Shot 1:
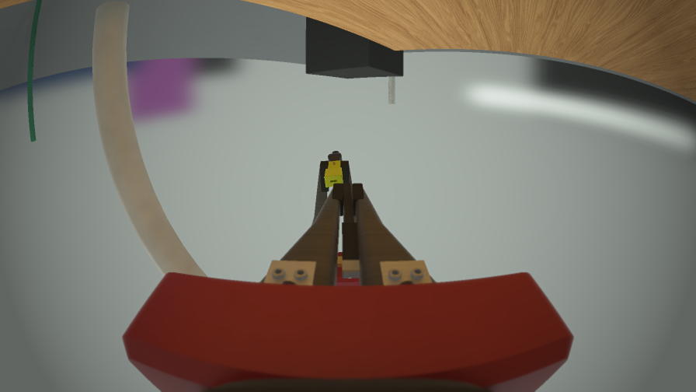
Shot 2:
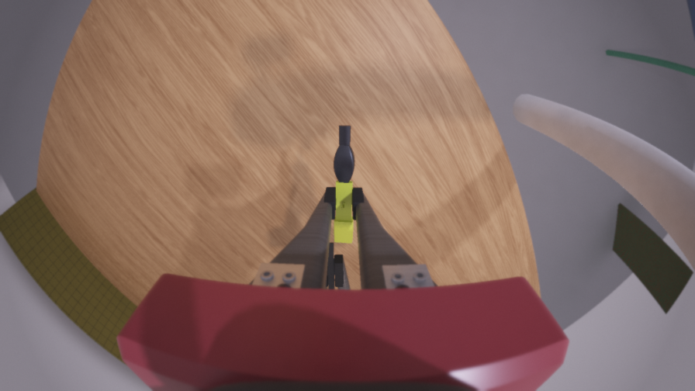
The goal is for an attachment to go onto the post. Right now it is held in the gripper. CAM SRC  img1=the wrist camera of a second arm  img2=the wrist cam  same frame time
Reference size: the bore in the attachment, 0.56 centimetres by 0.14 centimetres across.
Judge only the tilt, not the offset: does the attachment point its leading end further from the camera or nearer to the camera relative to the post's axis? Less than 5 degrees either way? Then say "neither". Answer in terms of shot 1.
neither

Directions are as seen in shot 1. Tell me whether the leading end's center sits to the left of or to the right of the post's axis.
left

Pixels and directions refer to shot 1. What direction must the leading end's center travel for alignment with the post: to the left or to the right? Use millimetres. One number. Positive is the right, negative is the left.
10.1

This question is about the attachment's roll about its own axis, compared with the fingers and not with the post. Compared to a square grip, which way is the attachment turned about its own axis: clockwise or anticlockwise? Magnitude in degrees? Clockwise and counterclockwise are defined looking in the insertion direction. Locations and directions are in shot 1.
clockwise, 6.1 degrees
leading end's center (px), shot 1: (333, 181)
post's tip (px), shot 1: (346, 183)
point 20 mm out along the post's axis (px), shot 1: (346, 174)
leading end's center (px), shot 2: (343, 239)
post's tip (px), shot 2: (330, 242)
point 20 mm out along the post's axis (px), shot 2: (329, 219)
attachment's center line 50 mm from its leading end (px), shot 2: (344, 176)
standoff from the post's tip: 2.4 mm
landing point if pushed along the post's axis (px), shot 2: (343, 242)
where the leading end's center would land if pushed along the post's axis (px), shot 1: (333, 182)
